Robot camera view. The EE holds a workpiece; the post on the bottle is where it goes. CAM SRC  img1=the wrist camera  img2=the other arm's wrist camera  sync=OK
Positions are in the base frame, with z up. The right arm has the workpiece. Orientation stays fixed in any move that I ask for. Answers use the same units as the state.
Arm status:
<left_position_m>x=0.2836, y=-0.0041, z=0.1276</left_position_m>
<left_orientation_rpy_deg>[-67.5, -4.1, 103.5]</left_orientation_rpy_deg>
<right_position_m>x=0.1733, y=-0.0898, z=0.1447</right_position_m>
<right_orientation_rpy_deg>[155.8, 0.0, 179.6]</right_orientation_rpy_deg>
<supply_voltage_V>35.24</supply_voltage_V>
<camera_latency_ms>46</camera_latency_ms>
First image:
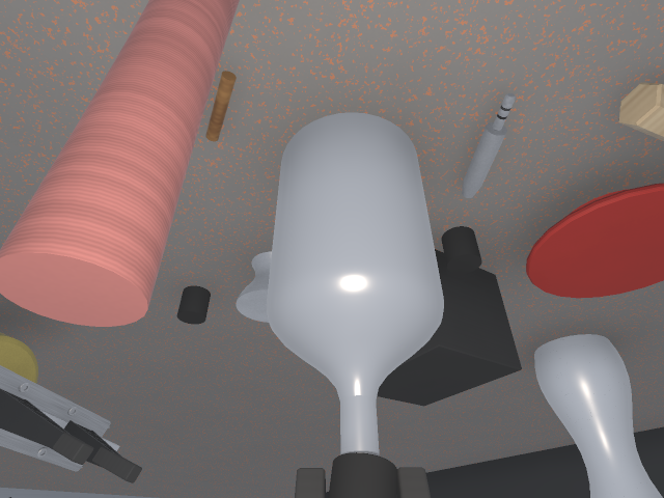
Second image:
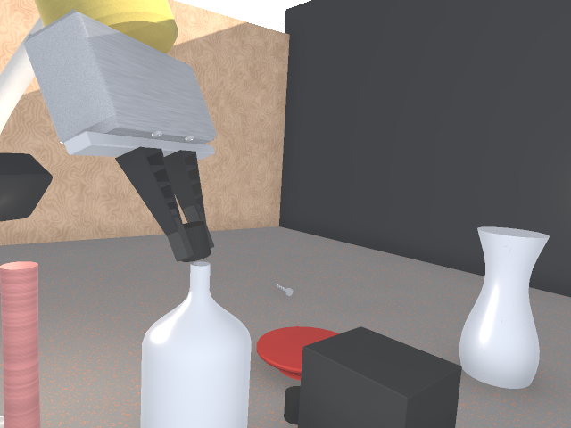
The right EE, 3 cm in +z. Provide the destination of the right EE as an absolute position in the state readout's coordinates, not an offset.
x=0.1733, y=-0.0898, z=0.1747
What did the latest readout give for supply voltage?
35.24 V
